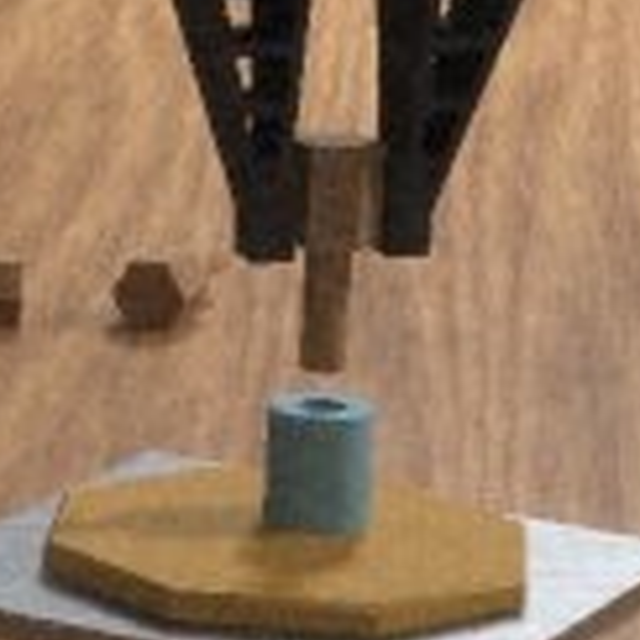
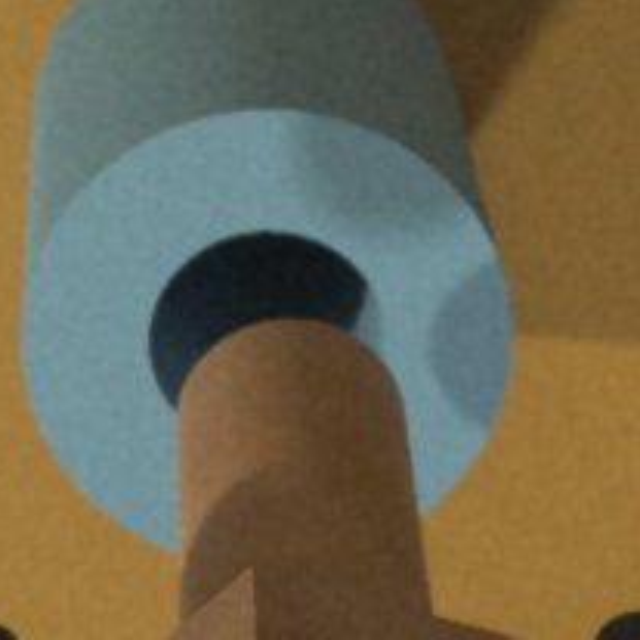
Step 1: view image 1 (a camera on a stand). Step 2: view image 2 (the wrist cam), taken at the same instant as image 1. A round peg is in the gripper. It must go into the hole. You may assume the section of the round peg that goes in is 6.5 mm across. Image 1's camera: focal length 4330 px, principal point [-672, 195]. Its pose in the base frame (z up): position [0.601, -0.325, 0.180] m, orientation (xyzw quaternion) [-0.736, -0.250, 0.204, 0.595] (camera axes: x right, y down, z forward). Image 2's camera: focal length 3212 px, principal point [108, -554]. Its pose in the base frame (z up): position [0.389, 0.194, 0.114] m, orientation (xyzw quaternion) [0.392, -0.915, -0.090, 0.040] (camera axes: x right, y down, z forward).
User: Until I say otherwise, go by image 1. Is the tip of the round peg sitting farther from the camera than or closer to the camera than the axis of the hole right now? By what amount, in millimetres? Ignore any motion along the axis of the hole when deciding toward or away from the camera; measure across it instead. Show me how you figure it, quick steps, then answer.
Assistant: Image 1: tip at [322, 370], hole at [321, 405]
Image 2: tip at [290, 412], hole at [267, 341]
Let g be the gap along the axis, d the offset away from image 1's camera, and s the offset to the right in image 1
s ≈ -0.2 mm
In image 1 it looks 4.9 mm out along the axis: 0.97 g + 0.25 d = 4.9
In image 2 it looks 2.0 mm out along the axis: 0.45 g + 0.79 d - 0.42 s = 2.0
Solving: g = 5.2 mm, d = -0.5 mm
So: 0.5 mm closer

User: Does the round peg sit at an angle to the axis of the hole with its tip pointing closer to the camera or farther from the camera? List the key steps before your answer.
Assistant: If it were straight, the round peg would be seen about 76° from end-on
It's seen about 78° from end-on
Its tail end leans 78 - 76 = 2° farther from the camera, so its tip points closer to the camera
So: Closer

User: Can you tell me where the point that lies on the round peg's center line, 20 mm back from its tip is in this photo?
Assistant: [329, 228]

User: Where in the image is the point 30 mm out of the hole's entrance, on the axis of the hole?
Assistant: [331, 194]

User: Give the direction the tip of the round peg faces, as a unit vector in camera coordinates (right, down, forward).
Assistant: [-0.01, 0.98, 0.17]

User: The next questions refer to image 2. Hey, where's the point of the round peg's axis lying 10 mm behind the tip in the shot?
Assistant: [305, 619]

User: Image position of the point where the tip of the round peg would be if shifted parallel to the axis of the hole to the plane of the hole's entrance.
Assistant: [280, 326]

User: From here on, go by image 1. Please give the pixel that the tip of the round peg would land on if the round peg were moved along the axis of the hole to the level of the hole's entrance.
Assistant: [320, 406]
